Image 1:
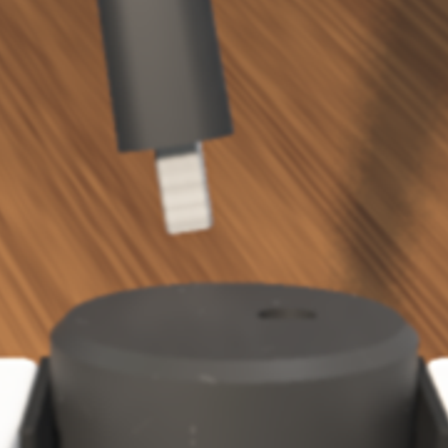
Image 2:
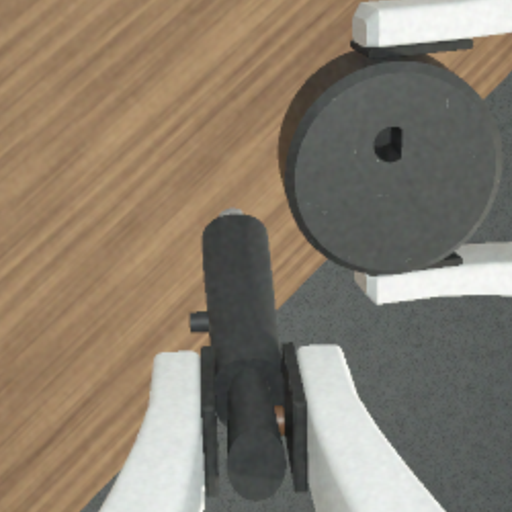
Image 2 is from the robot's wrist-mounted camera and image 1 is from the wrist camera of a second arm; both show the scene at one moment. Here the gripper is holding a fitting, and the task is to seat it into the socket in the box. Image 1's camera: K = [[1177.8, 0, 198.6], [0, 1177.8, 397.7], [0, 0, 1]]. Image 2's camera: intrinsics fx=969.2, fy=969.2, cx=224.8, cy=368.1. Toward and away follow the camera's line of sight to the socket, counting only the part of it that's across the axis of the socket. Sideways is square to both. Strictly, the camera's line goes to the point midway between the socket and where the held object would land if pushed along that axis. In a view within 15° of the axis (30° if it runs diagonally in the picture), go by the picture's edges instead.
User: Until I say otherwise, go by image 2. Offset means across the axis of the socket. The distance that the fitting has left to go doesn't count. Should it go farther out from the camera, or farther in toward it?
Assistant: Farther in toward the camera, 1 mm.
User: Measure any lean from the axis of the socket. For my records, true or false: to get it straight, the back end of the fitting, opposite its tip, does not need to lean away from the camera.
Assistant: True
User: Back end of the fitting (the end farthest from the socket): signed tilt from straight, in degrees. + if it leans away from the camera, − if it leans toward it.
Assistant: 8.7°
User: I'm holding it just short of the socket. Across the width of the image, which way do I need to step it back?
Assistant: To the right.
